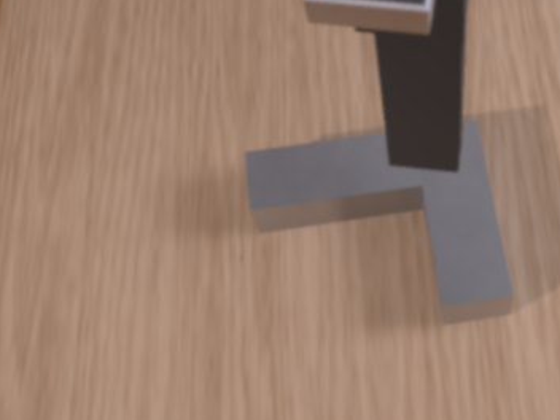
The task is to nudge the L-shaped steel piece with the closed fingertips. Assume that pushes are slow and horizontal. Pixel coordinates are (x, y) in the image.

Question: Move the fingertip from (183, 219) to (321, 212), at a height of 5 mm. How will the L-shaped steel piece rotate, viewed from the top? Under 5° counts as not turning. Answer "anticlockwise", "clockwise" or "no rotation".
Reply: no rotation
